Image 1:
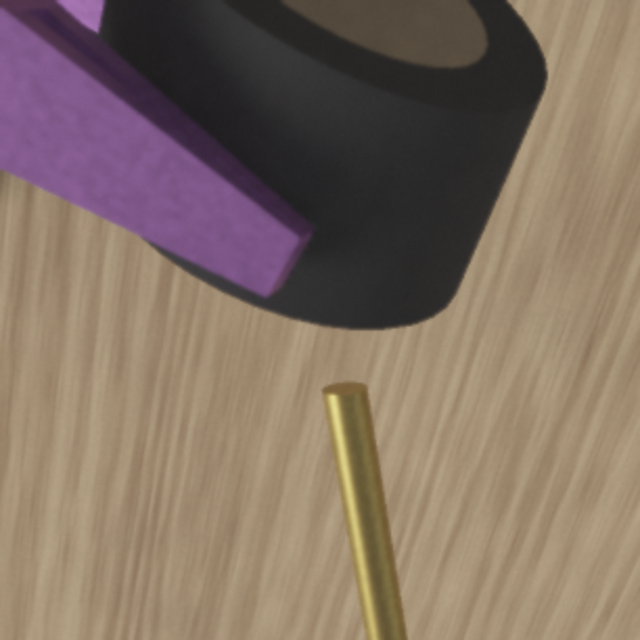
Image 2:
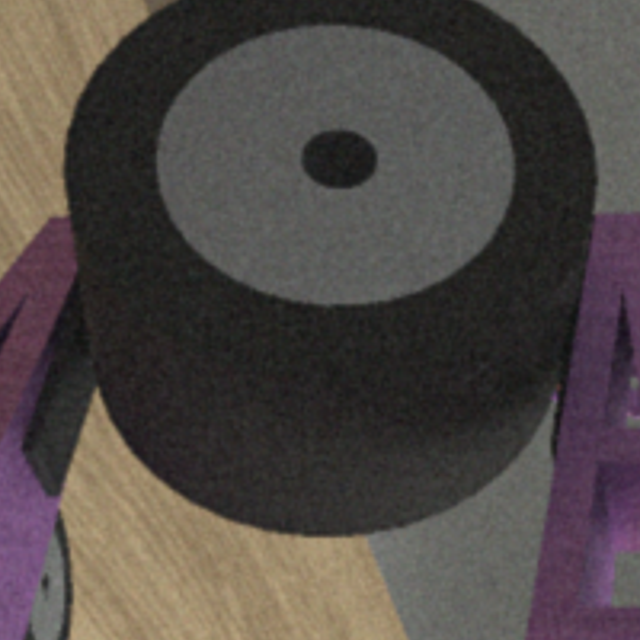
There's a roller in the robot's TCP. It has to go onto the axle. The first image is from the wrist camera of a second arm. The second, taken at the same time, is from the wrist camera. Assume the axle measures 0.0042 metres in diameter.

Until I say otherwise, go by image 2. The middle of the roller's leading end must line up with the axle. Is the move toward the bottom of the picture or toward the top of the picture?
up
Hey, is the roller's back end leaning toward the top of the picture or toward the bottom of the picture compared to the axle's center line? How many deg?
30 degrees up
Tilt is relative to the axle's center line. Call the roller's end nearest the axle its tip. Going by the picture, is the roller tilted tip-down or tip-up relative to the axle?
tip-down
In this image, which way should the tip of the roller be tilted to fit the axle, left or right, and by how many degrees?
Right, 13 degrees
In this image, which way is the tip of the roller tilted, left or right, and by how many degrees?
Left, 13 degrees
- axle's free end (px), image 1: (344, 388)
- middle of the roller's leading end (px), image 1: (281, 210)
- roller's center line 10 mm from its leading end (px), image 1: (312, 109)
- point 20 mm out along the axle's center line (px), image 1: (305, 160)
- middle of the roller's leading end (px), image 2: (334, 336)
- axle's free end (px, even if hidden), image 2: (396, 302)
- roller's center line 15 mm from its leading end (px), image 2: (337, 218)
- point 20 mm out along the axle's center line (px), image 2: (330, 289)
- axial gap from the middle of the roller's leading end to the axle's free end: 15.8 mm
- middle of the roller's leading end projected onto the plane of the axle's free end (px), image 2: (386, 341)
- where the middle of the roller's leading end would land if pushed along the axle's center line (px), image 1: (313, 386)
